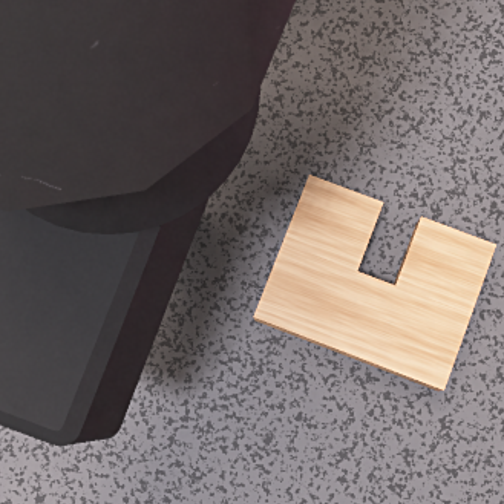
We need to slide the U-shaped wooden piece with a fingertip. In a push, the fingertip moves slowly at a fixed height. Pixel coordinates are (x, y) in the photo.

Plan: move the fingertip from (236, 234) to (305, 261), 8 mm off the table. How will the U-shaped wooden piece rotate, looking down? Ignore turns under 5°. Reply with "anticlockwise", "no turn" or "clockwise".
no turn
